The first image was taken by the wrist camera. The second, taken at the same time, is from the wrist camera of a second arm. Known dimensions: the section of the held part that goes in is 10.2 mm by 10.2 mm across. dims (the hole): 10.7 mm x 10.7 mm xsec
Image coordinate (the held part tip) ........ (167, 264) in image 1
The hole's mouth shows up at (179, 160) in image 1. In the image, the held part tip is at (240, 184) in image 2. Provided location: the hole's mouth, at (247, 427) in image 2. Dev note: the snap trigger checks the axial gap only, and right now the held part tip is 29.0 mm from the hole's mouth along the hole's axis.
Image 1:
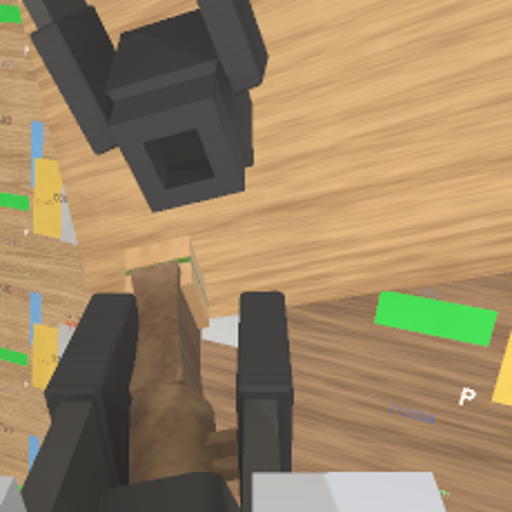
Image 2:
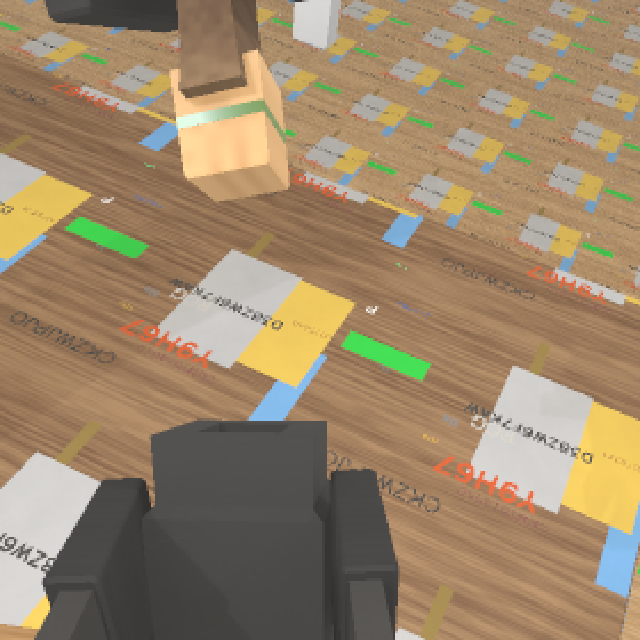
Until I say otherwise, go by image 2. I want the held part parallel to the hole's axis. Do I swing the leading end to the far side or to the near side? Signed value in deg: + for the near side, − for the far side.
-3

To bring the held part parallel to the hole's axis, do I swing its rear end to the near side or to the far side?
near side

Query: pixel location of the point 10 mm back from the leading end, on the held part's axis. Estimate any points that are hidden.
(229, 88)

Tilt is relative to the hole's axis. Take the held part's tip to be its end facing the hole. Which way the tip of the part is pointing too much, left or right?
It points too much to the right.

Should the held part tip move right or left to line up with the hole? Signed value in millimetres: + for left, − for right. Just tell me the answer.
0

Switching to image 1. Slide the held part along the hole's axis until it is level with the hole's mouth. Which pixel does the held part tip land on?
(179, 160)

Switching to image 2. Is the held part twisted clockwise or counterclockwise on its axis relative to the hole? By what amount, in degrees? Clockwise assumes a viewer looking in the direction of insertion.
5° clockwise

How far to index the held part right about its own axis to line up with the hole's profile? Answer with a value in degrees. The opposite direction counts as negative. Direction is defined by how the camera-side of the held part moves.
+5

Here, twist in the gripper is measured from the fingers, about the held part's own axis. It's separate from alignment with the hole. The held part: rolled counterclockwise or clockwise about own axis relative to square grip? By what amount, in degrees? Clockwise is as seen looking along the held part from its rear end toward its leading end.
10° counterclockwise

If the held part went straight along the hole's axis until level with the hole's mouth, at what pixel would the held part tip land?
(248, 427)

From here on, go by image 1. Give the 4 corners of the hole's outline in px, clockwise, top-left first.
(142, 142), (196, 128), (215, 177), (164, 189)

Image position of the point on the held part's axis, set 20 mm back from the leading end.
(171, 361)

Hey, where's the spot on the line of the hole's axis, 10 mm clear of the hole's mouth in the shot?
(176, 192)

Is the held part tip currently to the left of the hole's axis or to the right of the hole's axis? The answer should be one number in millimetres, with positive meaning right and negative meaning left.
0
